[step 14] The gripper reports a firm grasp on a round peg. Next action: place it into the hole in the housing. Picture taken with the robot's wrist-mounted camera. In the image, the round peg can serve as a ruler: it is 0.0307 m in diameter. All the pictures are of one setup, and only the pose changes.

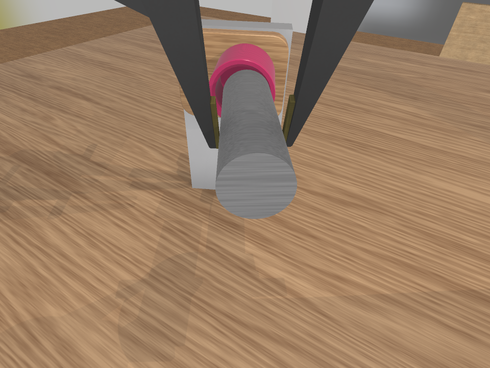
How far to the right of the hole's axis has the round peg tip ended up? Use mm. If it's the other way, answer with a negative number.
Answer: 3
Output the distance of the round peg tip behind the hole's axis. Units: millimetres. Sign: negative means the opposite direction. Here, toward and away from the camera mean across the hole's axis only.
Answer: -2
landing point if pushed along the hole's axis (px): (246, 92)
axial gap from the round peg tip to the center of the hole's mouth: 2 mm

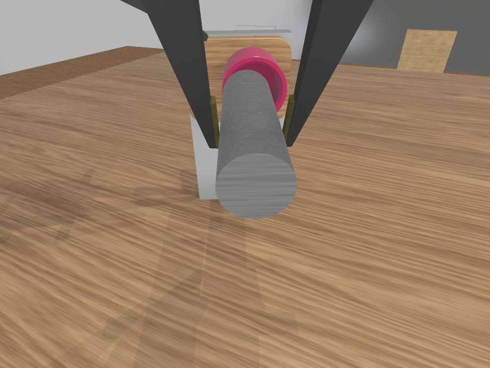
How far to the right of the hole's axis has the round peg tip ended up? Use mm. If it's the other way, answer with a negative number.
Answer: -6
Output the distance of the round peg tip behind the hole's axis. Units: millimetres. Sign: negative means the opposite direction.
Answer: -3
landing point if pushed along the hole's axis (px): (245, 88)
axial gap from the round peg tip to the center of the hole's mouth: 12 mm

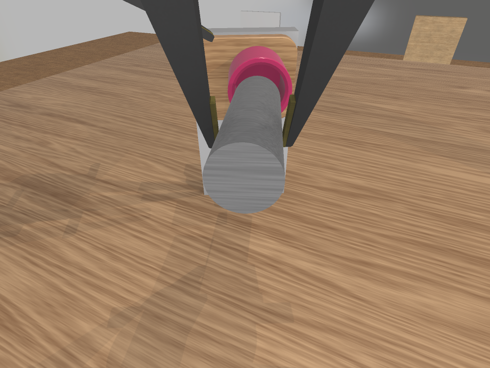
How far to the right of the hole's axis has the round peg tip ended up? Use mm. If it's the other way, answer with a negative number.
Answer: -3
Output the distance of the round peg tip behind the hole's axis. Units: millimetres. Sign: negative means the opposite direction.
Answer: 0
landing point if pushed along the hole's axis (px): (255, 93)
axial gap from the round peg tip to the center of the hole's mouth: 13 mm

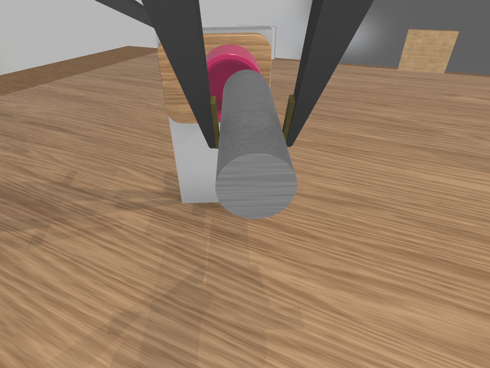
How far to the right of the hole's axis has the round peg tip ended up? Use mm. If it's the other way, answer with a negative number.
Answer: 11
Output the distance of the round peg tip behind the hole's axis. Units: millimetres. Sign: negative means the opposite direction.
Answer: 2
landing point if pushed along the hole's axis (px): (246, 93)
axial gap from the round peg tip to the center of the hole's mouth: 2 mm

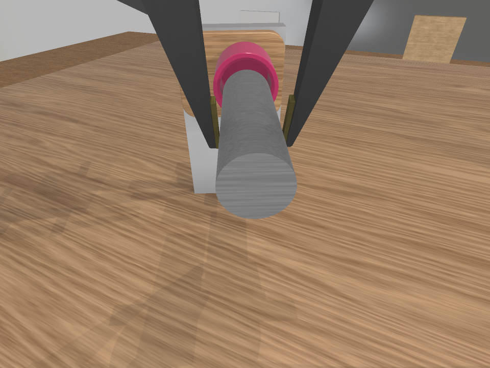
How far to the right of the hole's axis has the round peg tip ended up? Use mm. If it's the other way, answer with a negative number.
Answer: 0
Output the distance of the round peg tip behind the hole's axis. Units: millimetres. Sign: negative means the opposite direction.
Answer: 0
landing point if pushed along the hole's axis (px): (245, 88)
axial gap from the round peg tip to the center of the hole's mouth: 12 mm

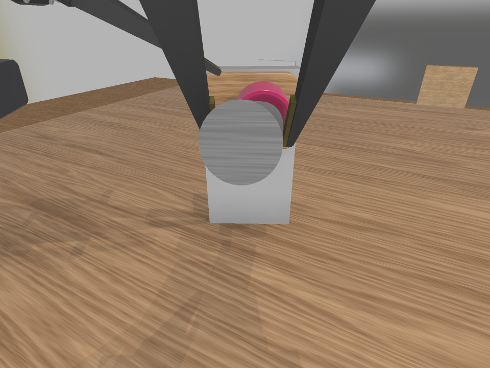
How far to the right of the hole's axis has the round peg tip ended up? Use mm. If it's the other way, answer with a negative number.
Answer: -2
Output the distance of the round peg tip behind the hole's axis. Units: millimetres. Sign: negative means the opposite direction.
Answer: -2
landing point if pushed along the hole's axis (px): (260, 118)
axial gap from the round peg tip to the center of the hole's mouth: 15 mm

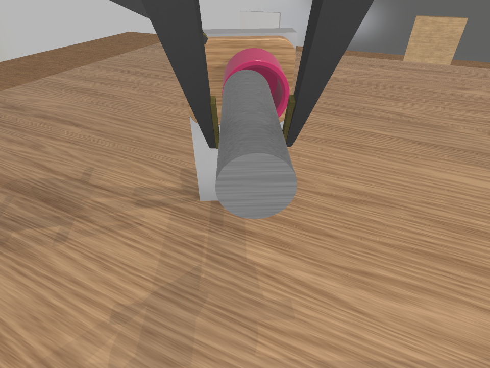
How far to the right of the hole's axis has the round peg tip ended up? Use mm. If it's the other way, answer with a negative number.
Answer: -6
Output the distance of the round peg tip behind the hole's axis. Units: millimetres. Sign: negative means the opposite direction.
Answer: -3
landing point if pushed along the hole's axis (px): (246, 92)
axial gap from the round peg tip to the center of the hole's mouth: 2 mm

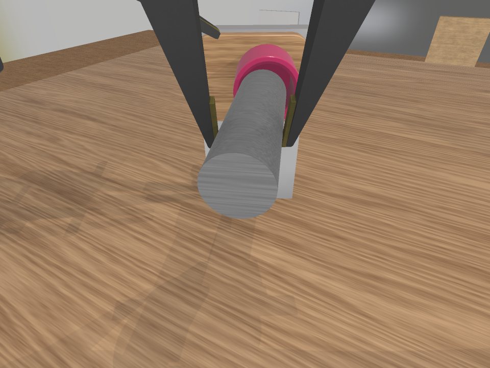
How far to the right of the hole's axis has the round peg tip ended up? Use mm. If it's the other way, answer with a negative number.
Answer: -3
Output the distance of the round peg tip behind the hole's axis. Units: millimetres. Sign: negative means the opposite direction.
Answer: 0
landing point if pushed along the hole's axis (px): (262, 92)
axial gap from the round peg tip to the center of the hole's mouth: 2 mm
